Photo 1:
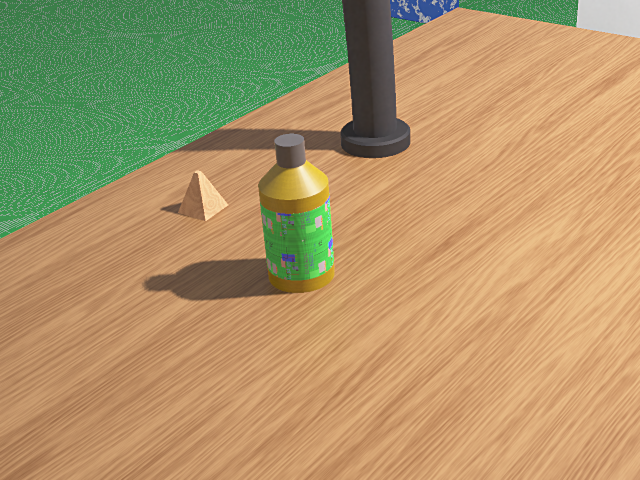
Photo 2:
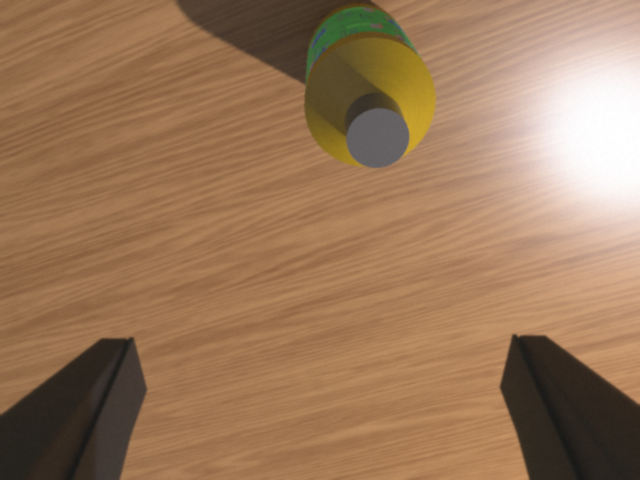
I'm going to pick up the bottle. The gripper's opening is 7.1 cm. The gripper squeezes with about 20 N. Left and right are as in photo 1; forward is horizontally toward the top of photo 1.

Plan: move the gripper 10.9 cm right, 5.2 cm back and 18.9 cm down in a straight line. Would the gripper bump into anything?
No.
